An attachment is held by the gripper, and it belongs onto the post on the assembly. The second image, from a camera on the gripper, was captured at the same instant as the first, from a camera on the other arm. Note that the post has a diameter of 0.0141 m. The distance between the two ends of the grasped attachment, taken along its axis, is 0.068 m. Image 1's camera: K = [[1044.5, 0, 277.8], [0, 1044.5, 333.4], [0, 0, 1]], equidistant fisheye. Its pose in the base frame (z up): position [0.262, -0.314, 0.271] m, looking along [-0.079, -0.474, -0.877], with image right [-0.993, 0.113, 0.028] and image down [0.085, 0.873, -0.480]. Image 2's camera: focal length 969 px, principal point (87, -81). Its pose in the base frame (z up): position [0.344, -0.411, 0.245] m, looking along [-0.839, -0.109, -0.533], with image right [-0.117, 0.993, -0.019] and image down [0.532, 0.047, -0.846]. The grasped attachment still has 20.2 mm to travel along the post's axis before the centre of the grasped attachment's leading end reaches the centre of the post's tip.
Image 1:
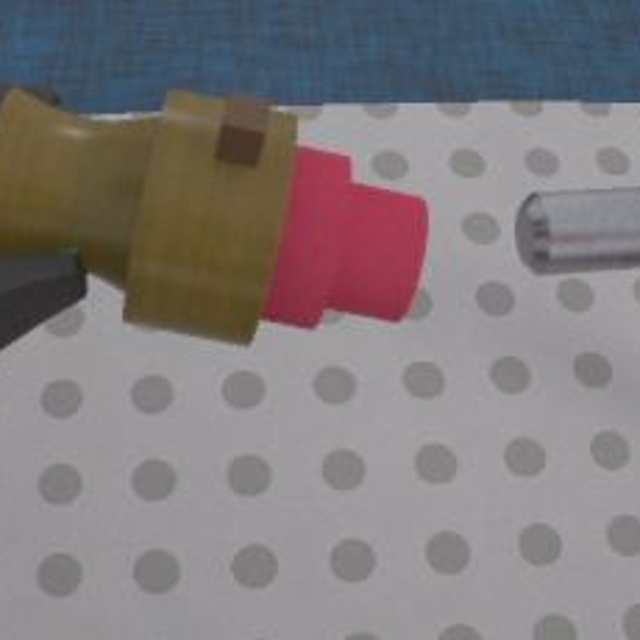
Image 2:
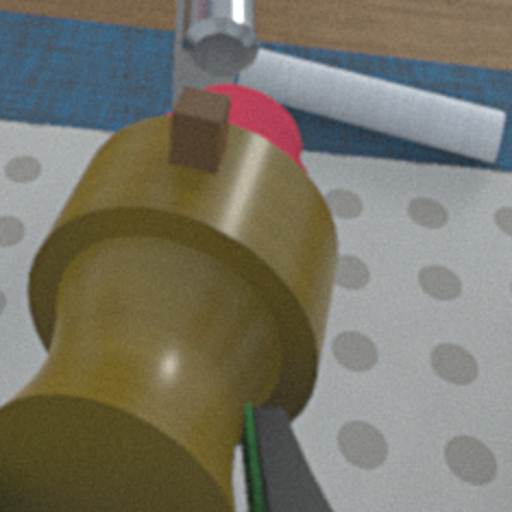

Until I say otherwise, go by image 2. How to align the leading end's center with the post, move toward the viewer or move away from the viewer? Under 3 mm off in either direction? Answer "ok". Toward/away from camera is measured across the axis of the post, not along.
ok

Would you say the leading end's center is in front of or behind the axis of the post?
Behind

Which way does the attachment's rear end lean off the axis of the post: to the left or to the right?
Left

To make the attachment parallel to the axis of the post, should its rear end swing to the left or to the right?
Right

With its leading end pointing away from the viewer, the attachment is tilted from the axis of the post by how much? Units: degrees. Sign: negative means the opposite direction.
10

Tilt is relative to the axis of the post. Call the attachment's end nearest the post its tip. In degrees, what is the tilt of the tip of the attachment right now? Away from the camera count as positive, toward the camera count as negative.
+10°
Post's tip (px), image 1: (524, 235)
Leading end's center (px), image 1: (409, 260)
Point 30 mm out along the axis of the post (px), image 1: (348, 247)
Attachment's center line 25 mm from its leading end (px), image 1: (259, 228)
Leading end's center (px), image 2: (237, 138)
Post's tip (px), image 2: (220, 54)
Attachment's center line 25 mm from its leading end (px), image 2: (200, 237)
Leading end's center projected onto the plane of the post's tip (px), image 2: (236, 58)
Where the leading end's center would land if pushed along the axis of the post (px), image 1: (527, 251)
